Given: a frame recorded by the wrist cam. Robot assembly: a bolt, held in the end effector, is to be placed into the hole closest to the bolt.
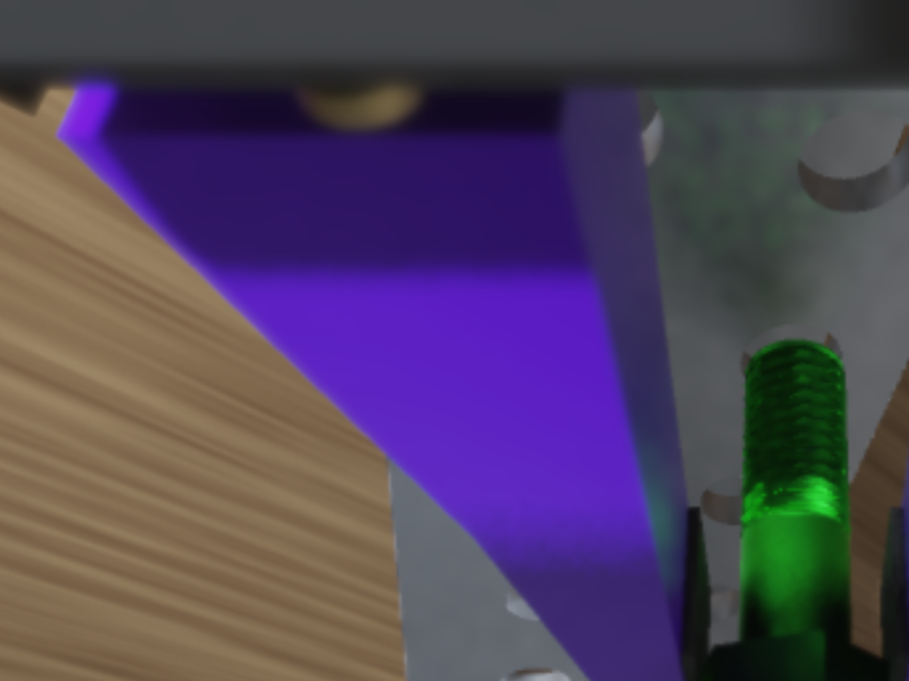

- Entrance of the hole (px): (791, 360)
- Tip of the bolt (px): (795, 371)
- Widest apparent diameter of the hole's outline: 101 px
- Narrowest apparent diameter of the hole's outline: 69 px
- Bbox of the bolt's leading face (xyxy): [746, 337, 844, 403]
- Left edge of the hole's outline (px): (741, 369)
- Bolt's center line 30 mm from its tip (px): (795, 590)
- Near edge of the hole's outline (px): (785, 325)
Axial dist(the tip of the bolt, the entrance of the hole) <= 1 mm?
No
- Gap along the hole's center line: 6 mm
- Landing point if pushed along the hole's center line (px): (789, 334)
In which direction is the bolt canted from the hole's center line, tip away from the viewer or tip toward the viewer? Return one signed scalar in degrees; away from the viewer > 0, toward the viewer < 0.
+1
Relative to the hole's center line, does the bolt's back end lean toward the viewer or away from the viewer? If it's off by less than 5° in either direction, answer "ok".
ok
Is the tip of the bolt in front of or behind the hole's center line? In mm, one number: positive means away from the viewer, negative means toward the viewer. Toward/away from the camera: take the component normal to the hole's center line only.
-5
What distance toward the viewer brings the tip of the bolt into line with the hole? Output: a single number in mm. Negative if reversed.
-5
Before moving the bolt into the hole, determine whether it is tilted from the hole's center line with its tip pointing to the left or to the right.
Right
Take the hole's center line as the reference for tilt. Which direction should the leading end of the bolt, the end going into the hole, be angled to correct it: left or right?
left
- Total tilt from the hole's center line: 7°
